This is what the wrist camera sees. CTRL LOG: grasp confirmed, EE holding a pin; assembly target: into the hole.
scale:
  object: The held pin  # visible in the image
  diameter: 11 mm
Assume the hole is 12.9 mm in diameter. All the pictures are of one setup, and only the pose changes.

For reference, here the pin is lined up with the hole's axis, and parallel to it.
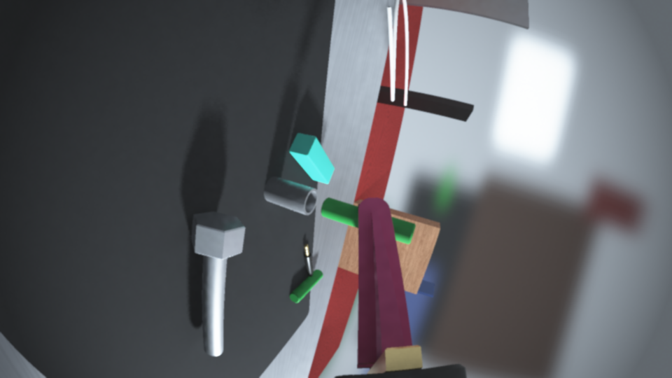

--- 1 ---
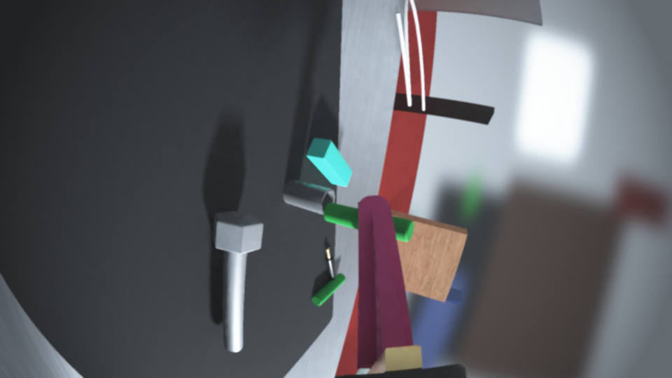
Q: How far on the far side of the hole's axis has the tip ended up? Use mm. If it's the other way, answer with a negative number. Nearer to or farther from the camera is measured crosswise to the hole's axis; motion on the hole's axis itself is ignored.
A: -1.2
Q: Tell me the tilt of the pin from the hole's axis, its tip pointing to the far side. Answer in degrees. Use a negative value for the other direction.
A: 9
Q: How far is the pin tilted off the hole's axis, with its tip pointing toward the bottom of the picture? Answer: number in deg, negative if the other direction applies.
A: 2
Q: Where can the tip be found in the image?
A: (328, 211)
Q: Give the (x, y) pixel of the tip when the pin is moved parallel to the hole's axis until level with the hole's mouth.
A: (324, 210)

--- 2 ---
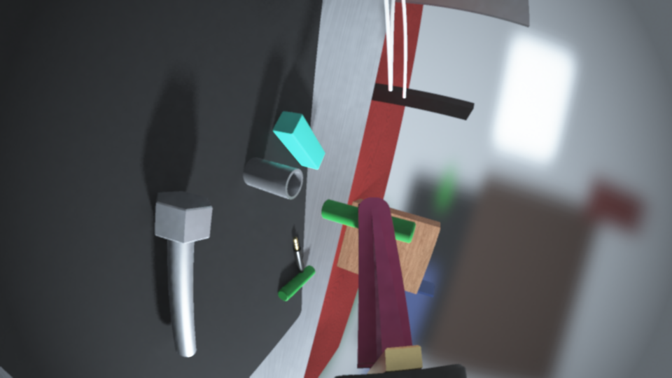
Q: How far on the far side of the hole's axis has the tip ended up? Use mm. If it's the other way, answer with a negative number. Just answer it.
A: 21.2
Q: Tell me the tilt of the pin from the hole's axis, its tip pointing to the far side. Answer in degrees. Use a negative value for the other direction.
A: 2
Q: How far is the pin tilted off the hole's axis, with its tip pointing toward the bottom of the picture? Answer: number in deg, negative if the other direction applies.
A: 2
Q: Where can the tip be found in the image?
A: (325, 208)
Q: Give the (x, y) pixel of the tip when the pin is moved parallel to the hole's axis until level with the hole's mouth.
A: (307, 202)

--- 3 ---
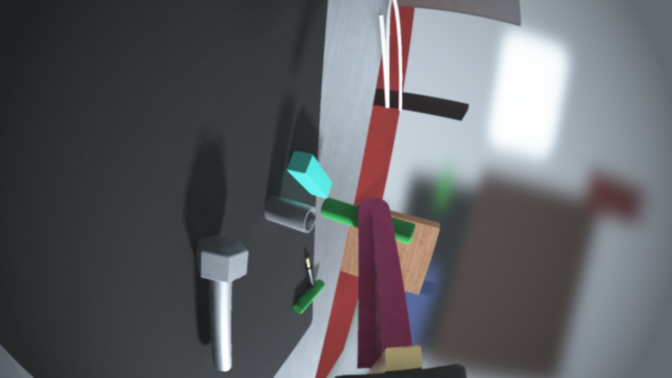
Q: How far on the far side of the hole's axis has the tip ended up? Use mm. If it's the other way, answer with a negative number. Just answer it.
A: -4.7
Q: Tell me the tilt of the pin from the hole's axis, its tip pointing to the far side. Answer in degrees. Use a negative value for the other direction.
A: 0
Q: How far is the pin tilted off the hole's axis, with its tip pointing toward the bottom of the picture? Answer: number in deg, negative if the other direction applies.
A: -2
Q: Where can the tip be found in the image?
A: (324, 206)
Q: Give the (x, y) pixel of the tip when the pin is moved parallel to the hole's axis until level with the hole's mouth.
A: (312, 202)

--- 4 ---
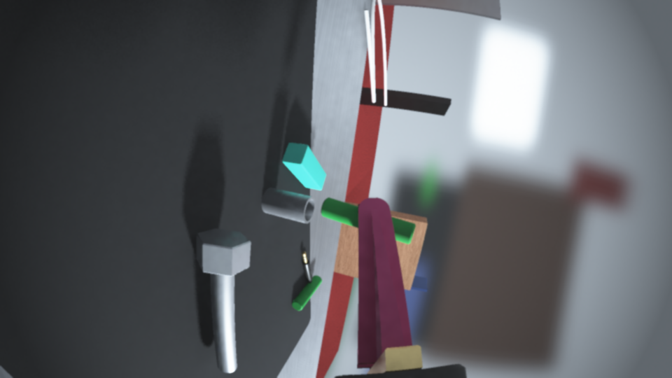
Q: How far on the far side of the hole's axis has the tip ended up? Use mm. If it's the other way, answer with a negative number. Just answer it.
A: -2.1
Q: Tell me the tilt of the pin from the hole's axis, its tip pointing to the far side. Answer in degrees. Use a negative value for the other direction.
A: 3
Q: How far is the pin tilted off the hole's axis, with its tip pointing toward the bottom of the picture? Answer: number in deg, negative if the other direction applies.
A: -5
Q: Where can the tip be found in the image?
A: (324, 206)
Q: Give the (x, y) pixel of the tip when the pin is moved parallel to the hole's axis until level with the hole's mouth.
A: (309, 203)

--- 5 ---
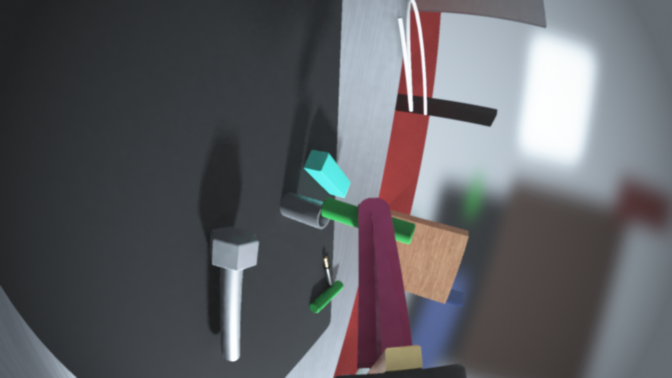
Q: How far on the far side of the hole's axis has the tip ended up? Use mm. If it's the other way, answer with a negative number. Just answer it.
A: -9.3
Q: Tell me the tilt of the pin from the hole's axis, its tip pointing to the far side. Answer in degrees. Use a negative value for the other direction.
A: -7
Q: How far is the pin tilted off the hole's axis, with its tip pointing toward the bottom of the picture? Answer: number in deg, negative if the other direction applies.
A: -1
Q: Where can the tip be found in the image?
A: (324, 206)
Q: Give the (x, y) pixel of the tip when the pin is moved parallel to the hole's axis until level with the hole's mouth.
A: (320, 205)

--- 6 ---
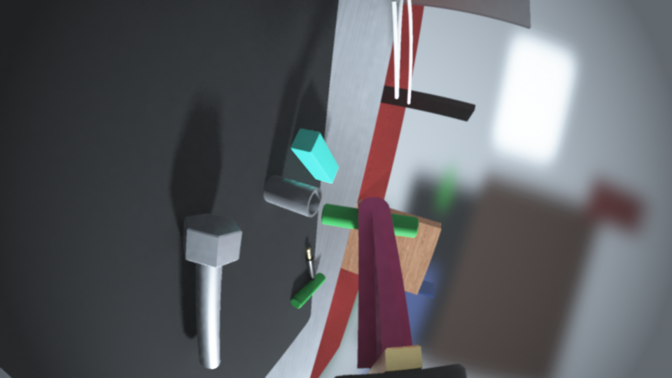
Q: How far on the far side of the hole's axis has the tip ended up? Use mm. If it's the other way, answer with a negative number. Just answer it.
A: 4.6
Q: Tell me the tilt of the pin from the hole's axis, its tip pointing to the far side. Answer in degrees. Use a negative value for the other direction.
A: -13
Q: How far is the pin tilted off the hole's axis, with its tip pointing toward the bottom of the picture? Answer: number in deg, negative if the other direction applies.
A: 9
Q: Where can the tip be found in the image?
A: (323, 213)
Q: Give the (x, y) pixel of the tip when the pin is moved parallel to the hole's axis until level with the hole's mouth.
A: (315, 210)
